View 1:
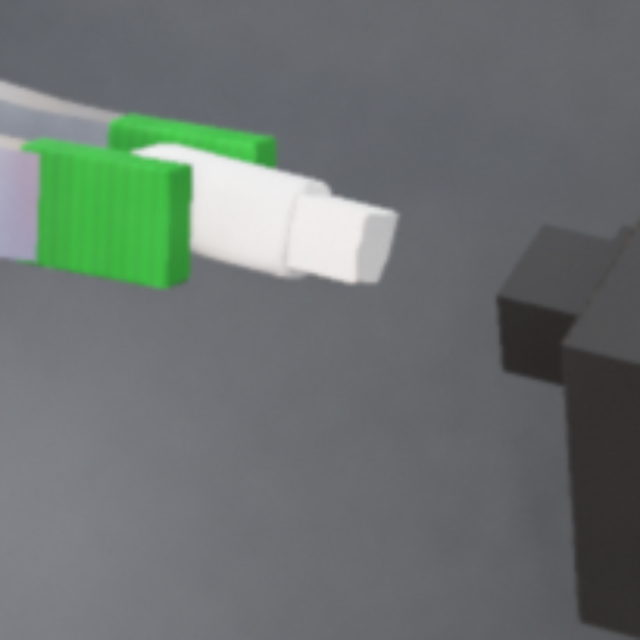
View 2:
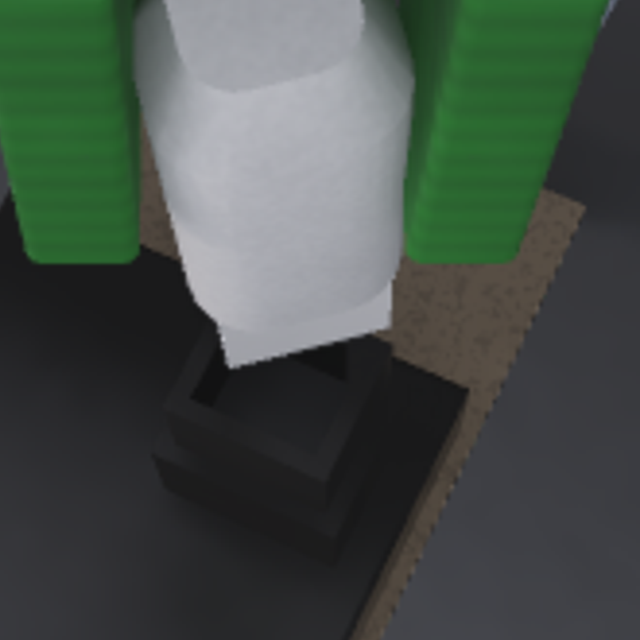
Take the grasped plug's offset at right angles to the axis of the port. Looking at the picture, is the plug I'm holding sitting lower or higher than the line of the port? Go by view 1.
higher
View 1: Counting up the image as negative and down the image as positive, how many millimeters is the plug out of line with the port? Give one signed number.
-2 mm
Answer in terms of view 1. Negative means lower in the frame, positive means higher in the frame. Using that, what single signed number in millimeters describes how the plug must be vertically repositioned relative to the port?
-2 mm
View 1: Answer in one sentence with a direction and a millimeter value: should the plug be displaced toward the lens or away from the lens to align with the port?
It should be displaced 2 mm toward the lens.
